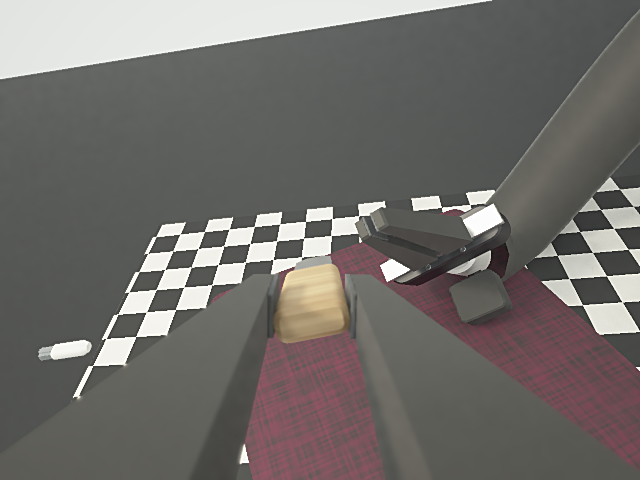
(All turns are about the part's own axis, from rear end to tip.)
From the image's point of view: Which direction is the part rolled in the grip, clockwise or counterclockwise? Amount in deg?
Counterclockwise, 12°
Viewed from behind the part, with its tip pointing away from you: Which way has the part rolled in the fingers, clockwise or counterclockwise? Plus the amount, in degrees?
Counterclockwise, 12°
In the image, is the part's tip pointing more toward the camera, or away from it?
Away
